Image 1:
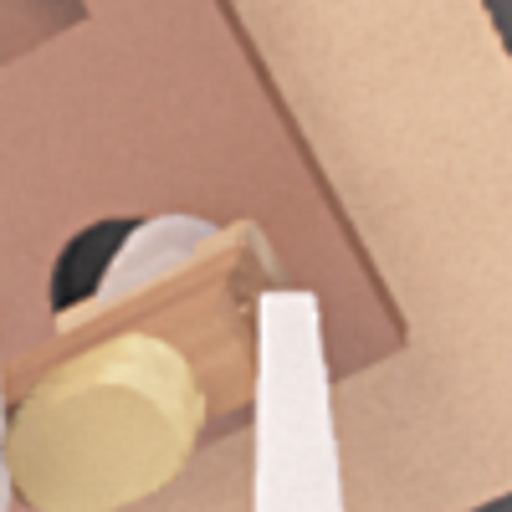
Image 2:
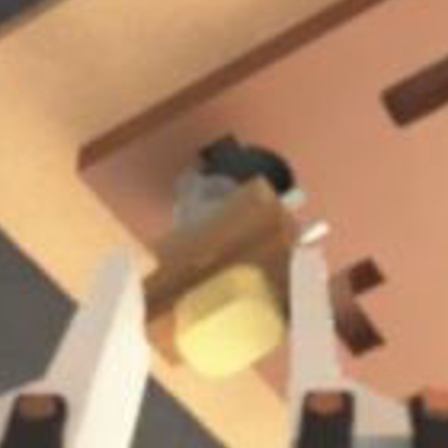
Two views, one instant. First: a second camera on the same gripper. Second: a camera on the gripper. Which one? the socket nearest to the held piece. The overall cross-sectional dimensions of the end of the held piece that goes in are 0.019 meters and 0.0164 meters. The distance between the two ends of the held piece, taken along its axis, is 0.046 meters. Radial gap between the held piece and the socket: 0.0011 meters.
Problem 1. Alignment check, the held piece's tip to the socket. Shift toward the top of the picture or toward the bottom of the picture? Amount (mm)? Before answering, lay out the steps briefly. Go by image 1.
Tip at (185, 277), socket at (131, 297)
Gap along the axis ≈ 2.2 mm
Pushed straight in, it lands at (188, 272)
Its miss has a component of 26.0 px toward the top of the picture
Scale that way ≈ 7.86 px/mm
Offset = 26.0 / 7.86 = 3.3 mm
=> down, 3.3 mm
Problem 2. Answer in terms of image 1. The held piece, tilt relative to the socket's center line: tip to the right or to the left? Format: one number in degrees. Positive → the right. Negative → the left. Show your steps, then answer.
Tip at (185, 277)
30 mm back along its center line: (128, 384)
If it were straight, that would be at (138, 354)
The difference has a component of 11.3 px to the left
At about 9.42 px/mm, that's 11.3 / 9.42 = 1.2 mm
Its back end leans asin(1.2 / 30) = 2° that way, so its tip points to the right
=> 2
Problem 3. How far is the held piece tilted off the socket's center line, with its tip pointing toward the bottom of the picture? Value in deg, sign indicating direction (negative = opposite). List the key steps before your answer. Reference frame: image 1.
Tip at (185, 277)
30 mm back along its center line: (128, 384)
If it were straight, that would be at (138, 354)
The difference has a component of 31.0 px toward the bottom of the picture
At about 9.03 px/mm, that's 31.0 / 9.03 = 3.4 mm
Its back end leans asin(3.4 / 30) = 7° that way, so its tip points toward the top of the picture
=> -7
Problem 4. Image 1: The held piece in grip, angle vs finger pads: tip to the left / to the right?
right
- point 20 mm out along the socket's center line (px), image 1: (96, 347)
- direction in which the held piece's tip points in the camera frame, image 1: [0.10, -0.45, 0.89]
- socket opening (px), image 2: (246, 187)
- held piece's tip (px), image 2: (213, 209)
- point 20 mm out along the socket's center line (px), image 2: (253, 246)
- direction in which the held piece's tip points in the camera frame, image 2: [-0.18, -0.58, 0.79]
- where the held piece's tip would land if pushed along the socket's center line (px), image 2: (213, 202)
